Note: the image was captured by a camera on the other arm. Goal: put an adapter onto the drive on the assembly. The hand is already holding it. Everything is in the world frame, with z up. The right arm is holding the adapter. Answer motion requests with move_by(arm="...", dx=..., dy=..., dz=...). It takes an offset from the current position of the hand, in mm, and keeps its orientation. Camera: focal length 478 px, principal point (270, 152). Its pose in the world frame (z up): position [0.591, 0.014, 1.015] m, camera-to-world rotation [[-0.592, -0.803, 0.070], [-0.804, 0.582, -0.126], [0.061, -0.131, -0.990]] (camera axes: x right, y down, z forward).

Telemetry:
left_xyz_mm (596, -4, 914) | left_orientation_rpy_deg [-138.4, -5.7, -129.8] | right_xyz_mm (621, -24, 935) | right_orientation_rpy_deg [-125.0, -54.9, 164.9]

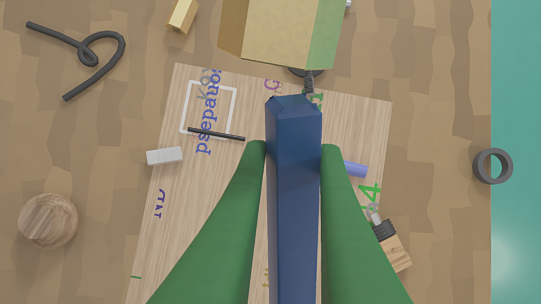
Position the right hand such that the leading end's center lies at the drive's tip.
move_by(arm="right", dx=-8, dy=1, dz=-5)
